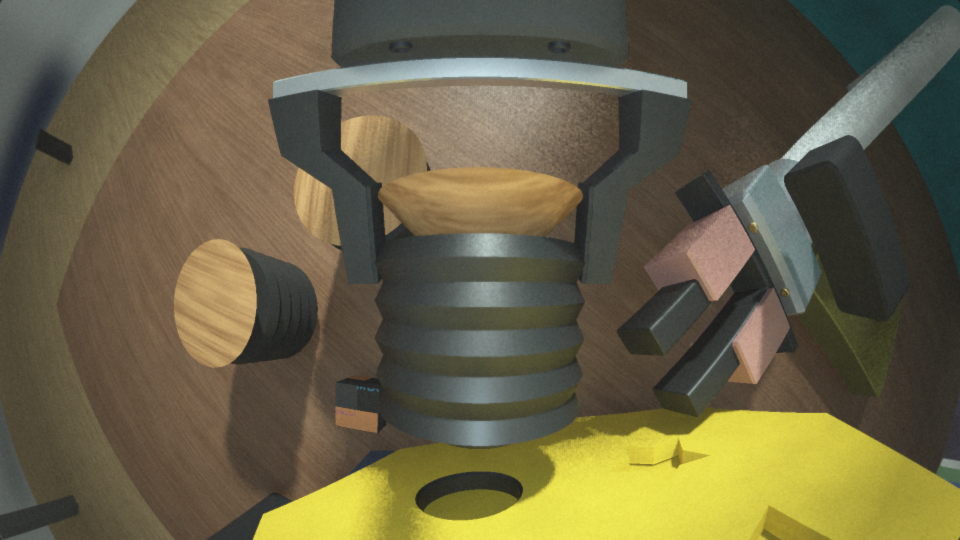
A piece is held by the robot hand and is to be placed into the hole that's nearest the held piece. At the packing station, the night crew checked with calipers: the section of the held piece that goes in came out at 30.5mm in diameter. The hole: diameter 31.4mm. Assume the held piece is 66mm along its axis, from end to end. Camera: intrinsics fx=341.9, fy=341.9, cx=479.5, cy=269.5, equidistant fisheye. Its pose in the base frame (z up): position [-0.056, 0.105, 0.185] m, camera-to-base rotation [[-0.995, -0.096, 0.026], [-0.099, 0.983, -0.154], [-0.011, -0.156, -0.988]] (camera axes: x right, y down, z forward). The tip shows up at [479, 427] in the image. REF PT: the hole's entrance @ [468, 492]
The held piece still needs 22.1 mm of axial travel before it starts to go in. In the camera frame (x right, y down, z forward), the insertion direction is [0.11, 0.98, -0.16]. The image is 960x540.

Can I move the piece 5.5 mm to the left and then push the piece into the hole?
Not yet. Tilt the piece's back end 6° to the left and 7° further from the camera, pivoting on its tip. Then make that move, and slide it straight in.
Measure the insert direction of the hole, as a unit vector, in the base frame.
[-0.20, 0.98, 0.00]
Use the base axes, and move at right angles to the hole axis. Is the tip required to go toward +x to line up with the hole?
Yes
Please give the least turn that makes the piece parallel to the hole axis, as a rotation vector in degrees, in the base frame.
[6, 1, 7]
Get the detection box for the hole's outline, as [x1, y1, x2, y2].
[418, 472, 519, 518]
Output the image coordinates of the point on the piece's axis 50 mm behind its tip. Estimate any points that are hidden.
[480, 257]
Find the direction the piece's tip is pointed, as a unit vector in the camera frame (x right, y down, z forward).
[-0.01, 1.00, -0.04]
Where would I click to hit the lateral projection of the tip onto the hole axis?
[460, 429]
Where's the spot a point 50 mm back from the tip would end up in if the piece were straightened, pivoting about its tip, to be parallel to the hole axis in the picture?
[461, 260]
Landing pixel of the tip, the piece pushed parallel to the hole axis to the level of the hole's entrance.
[486, 491]
